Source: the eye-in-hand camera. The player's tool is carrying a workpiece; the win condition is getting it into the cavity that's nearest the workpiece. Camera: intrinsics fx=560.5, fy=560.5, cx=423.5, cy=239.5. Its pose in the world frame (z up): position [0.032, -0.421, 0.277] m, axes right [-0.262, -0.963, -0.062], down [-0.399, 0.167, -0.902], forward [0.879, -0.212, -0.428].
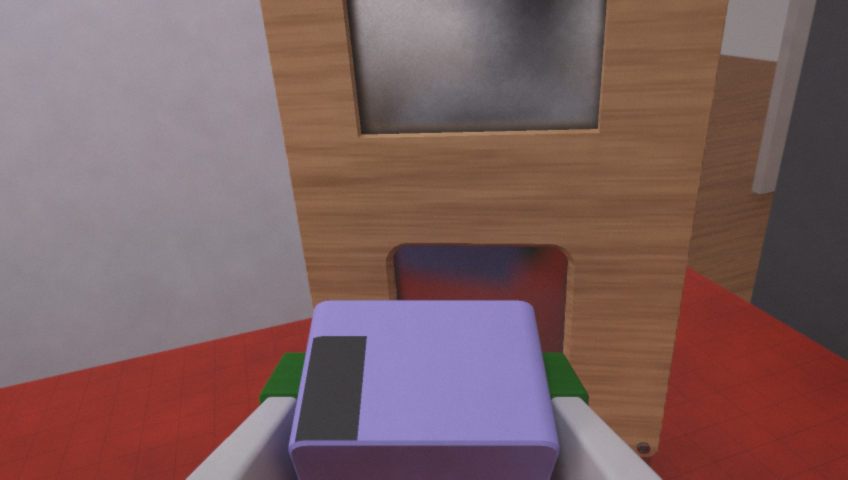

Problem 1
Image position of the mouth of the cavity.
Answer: (479, 323)
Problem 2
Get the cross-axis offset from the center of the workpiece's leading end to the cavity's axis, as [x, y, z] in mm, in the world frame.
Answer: [-4.8, -11.1, -15.0]
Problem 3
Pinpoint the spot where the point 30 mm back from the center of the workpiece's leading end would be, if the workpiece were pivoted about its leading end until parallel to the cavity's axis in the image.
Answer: (404, 449)
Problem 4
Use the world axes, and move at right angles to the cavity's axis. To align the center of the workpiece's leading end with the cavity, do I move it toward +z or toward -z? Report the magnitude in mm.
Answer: -z, 15 mm
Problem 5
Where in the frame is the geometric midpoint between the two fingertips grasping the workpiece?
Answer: (423, 396)
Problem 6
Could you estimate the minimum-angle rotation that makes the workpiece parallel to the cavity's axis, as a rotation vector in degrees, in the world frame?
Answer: [7, 16, -7]
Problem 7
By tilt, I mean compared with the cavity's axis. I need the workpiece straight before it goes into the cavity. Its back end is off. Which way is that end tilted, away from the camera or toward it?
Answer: Away from the camera.
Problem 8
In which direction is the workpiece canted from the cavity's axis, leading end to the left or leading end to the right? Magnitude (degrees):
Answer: left, 9.8 degrees
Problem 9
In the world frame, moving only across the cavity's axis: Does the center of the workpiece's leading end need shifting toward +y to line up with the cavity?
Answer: no
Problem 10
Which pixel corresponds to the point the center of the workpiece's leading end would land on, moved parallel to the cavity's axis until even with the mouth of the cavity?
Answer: (442, 285)
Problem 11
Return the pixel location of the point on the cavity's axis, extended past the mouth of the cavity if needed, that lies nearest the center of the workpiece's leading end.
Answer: (470, 409)
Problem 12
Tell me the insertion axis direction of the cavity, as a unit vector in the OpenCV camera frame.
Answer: [0.15, -0.43, 0.89]
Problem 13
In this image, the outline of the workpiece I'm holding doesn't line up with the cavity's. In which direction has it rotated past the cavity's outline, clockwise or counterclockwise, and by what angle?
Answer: Clockwise, 4.9°.
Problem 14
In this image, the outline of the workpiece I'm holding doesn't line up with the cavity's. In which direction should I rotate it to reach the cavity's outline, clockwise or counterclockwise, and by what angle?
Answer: Counterclockwise, 4.9°.
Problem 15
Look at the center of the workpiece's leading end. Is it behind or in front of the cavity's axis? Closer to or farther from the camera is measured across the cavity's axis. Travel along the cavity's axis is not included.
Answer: in front
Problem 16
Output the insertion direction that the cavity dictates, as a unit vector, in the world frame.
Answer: [0.92, -0.40, 0.00]
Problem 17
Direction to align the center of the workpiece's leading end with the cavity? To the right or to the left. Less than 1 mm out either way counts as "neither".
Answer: right
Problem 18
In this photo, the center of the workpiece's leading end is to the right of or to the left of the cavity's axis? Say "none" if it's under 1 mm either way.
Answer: left
